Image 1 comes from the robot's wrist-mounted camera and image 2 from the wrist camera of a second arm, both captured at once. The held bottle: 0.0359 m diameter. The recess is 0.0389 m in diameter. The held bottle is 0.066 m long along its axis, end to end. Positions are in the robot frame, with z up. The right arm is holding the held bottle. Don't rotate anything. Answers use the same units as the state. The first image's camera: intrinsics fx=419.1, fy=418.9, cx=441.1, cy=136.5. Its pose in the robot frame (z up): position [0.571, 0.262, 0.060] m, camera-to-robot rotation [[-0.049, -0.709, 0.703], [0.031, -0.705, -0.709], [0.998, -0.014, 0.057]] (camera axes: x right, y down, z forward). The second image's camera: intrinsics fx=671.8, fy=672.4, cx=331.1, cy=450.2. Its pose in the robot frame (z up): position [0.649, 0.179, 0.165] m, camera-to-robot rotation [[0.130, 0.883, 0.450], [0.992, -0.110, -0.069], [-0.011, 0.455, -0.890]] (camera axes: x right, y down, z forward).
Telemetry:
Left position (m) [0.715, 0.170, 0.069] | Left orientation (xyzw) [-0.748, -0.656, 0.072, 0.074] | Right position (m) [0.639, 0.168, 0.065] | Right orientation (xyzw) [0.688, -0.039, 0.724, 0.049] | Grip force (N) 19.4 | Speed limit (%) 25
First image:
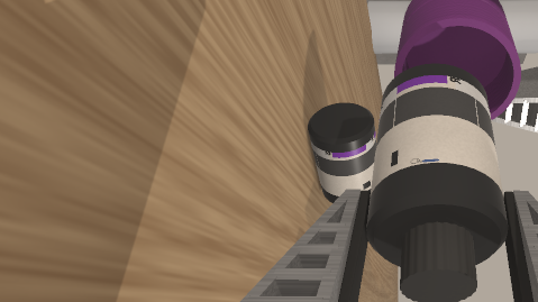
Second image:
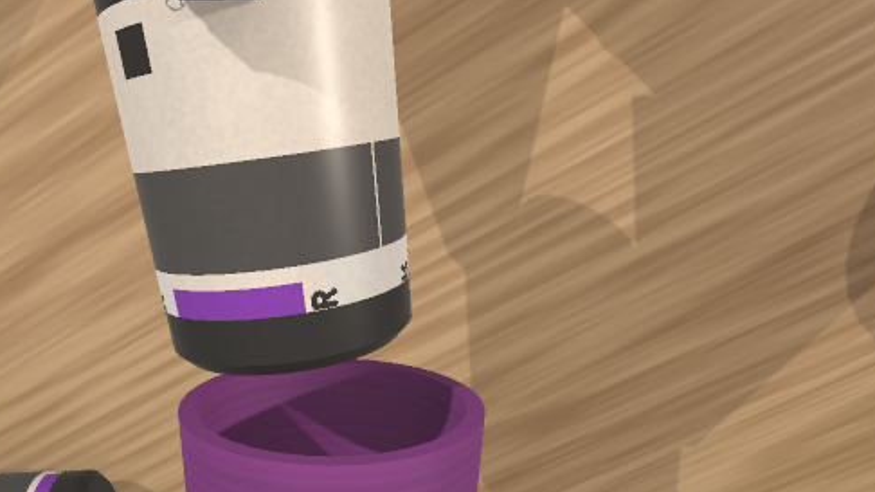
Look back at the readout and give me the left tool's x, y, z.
[0.715, 0.170, 0.069]

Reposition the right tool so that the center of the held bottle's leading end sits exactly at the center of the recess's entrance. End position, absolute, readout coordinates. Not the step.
[0.646, 0.173, 0.073]

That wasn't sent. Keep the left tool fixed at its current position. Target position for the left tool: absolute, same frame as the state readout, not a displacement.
[0.715, 0.170, 0.069]
